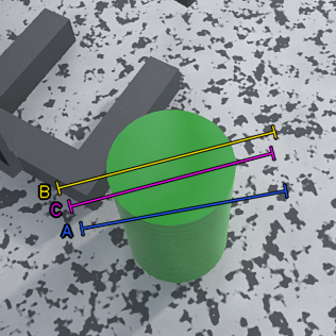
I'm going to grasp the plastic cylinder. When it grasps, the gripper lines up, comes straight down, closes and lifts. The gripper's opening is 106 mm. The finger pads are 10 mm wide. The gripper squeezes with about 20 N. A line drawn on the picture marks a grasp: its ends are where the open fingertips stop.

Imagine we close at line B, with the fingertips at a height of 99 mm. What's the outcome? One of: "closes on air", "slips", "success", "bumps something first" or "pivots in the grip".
closes on air
